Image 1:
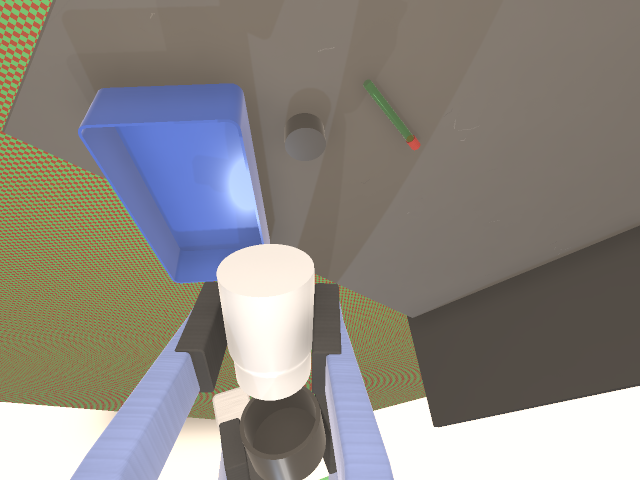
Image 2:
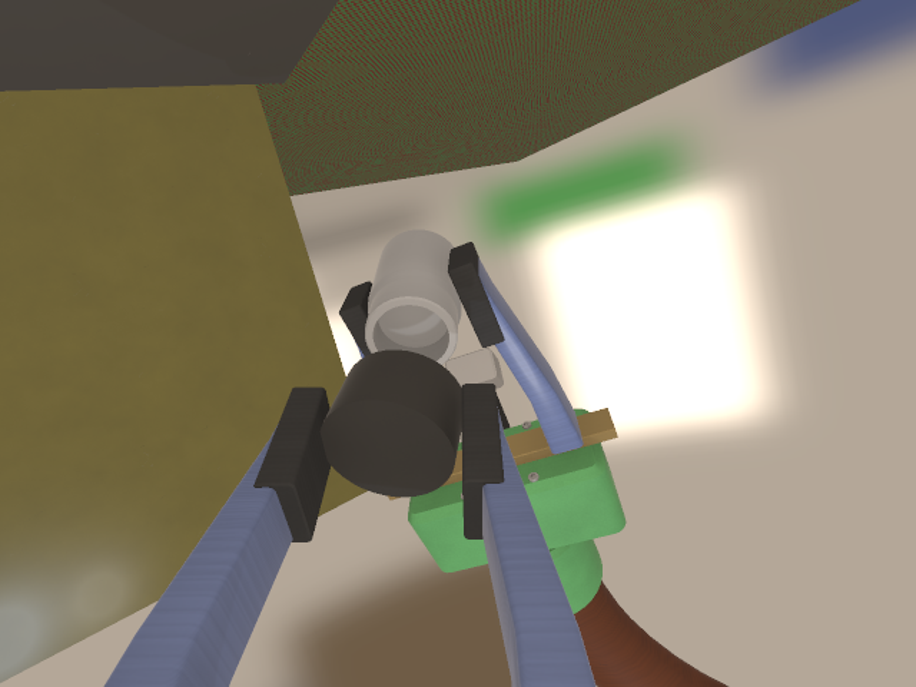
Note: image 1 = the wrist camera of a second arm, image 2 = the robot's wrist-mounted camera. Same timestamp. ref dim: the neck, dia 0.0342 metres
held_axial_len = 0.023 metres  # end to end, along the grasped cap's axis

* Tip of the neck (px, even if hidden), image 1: (273, 369)
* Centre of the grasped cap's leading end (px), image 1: (279, 416)
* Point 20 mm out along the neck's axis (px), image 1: (276, 398)
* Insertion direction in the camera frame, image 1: [0.01, -0.88, -0.48]
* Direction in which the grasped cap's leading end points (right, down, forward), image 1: [-0.13, -0.85, -0.52]
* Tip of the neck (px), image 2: (411, 337)
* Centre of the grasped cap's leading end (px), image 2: (405, 398)
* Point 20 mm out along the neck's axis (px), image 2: (406, 371)
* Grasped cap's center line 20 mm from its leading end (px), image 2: (389, 443)
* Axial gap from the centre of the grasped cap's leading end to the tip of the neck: 2.84 cm
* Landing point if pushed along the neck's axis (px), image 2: (411, 348)
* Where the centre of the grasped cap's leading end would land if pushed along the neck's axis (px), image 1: (277, 376)

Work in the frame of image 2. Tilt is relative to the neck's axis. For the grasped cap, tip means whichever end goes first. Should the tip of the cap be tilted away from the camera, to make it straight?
Yes

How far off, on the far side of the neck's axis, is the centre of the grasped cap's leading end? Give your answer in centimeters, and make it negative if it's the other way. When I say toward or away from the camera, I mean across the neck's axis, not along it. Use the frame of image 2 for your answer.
0.46

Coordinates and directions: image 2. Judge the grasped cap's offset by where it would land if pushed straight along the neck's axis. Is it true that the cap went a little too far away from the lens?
Yes

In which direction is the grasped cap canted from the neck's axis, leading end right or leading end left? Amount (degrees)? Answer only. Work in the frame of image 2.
Right, 8 degrees

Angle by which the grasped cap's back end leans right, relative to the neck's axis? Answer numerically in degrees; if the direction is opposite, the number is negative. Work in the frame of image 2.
-8
